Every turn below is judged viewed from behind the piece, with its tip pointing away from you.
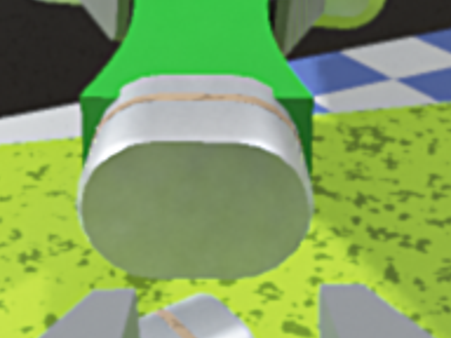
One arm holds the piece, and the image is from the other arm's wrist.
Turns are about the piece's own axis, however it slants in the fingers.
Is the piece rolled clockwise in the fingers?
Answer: yes
